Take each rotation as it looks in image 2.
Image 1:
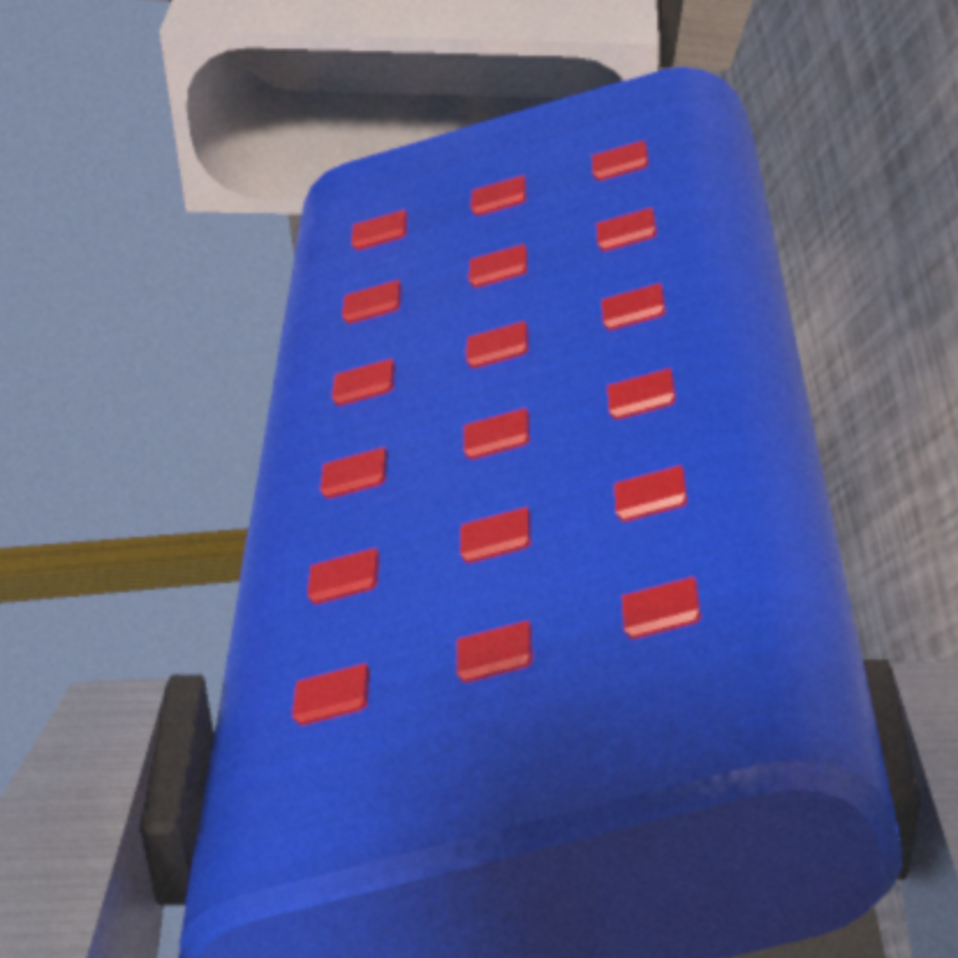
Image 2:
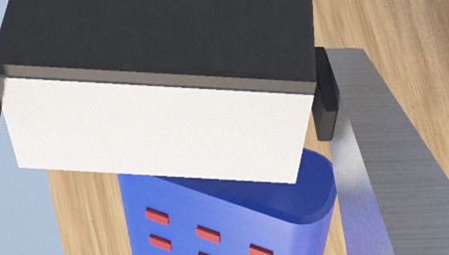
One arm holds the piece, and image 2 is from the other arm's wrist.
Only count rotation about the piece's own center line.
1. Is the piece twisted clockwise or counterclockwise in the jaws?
Clockwise

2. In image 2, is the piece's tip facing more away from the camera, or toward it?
Toward
